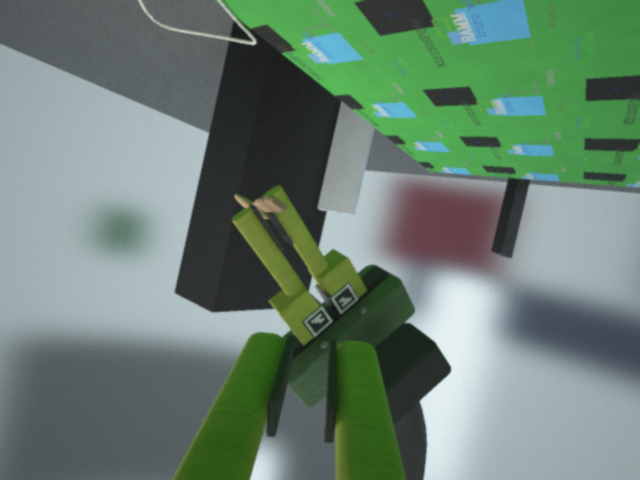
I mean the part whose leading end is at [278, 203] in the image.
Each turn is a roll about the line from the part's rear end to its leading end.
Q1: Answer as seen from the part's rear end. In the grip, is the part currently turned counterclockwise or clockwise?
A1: clockwise
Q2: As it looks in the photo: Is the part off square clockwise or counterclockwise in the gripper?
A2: counterclockwise
